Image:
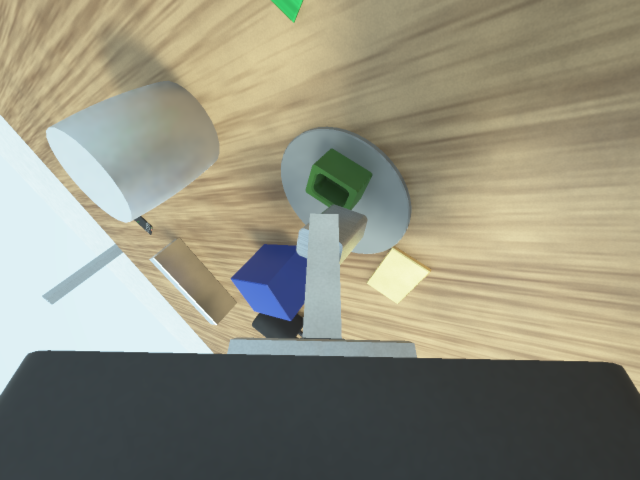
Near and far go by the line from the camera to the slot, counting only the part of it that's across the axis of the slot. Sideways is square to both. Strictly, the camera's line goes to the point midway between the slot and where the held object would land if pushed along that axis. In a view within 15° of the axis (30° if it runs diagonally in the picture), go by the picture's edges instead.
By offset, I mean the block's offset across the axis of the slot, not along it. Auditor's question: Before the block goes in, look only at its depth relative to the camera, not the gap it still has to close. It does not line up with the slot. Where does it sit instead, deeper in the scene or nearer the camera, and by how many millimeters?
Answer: Nearer the camera, 14.2 mm

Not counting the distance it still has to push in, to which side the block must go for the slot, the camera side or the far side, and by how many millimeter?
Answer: To the far side, 14.2 mm.

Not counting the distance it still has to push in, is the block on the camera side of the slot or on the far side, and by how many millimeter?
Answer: On the camera side, 14.2 mm.

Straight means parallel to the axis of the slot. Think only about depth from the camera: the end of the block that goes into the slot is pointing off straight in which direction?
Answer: Away from the camera

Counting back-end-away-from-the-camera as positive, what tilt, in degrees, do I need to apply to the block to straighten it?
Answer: 19 degrees

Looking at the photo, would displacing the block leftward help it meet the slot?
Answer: Yes

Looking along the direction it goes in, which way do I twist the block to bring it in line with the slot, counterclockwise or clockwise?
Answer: Twist it 15° clockwise.
